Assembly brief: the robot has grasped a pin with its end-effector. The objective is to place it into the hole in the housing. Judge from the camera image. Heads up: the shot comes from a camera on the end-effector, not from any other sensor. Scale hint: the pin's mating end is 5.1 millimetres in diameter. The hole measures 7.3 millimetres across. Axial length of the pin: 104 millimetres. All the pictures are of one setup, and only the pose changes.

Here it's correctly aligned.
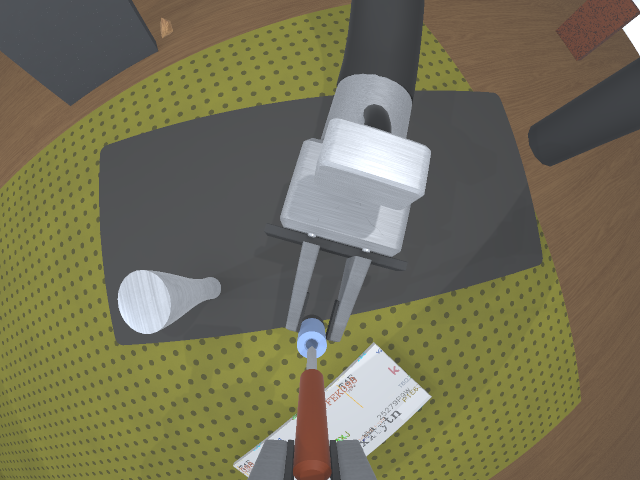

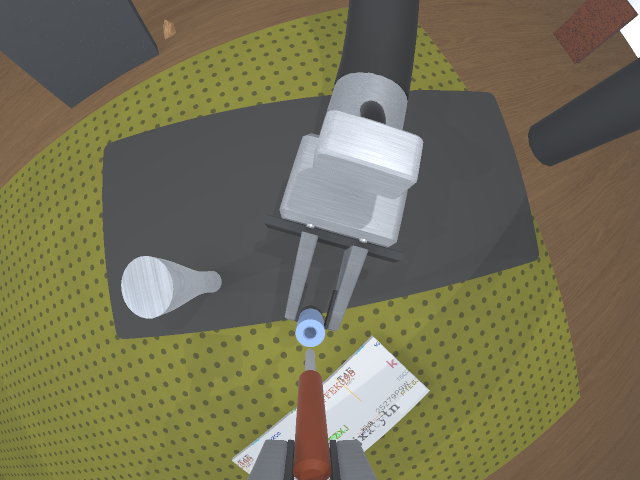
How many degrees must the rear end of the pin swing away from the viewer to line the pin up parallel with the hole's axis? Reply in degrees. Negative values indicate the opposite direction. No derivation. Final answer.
0
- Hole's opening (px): (310, 333)
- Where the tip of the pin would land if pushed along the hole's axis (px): (310, 344)
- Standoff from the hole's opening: 7.0 mm

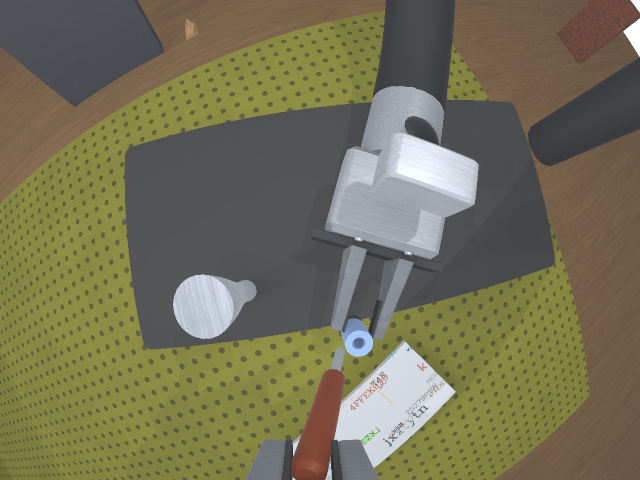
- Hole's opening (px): (359, 343)
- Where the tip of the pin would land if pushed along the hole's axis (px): (339, 340)
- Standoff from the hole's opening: 11.2 mm

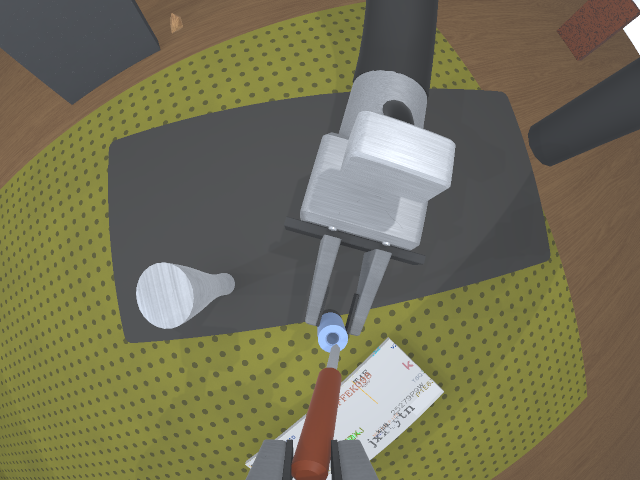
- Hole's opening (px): (333, 339)
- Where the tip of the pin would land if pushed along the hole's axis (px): (336, 342)
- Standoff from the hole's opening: 3.0 mm

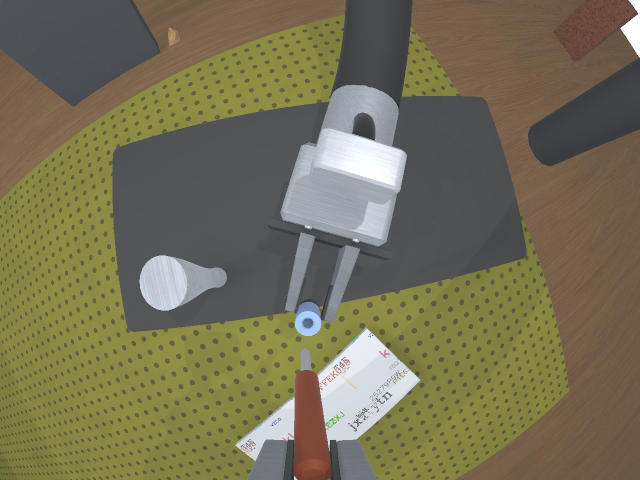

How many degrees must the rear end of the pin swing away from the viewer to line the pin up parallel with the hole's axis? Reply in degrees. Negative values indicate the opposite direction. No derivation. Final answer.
1
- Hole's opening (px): (308, 323)
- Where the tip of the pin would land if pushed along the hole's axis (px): (305, 333)
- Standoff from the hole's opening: 29.0 mm

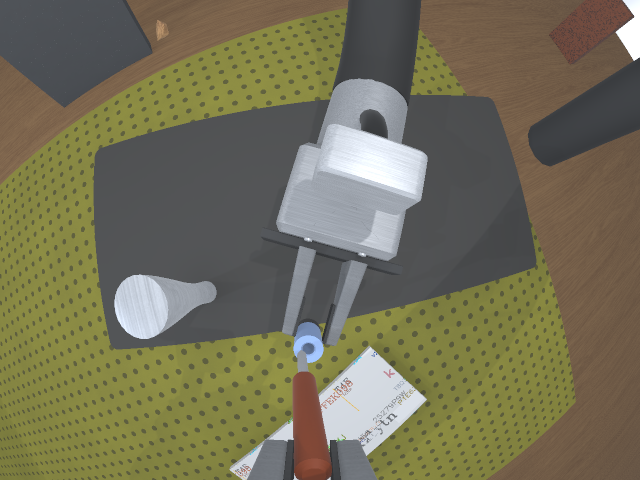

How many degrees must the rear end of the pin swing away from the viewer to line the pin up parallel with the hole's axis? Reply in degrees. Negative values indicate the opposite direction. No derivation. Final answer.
1
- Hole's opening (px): (308, 349)
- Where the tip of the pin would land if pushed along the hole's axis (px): (301, 349)
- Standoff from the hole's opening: 2.2 mm

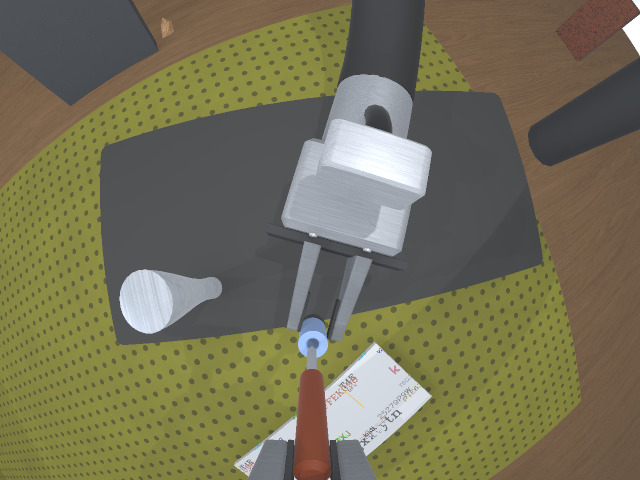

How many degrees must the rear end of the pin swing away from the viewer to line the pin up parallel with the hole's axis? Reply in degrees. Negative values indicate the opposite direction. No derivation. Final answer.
0
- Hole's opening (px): (313, 344)
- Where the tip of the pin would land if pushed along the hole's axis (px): (311, 344)
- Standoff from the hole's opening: 3.0 mm

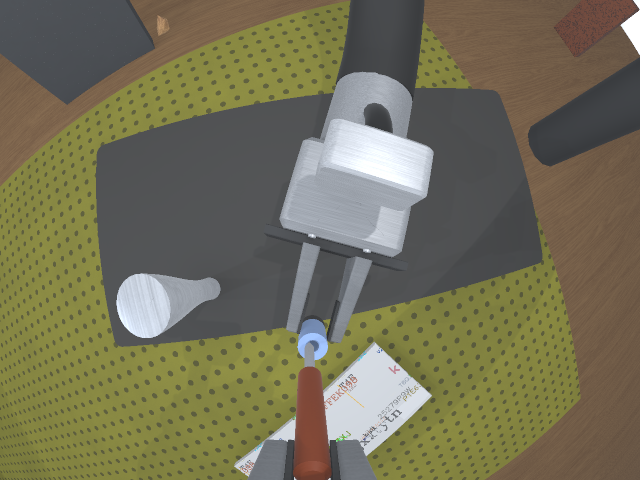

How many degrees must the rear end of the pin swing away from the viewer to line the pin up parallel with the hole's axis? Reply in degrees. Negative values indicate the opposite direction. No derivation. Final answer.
-1
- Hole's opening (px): (312, 346)
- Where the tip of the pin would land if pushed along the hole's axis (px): (309, 342)
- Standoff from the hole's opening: 1.1 mm
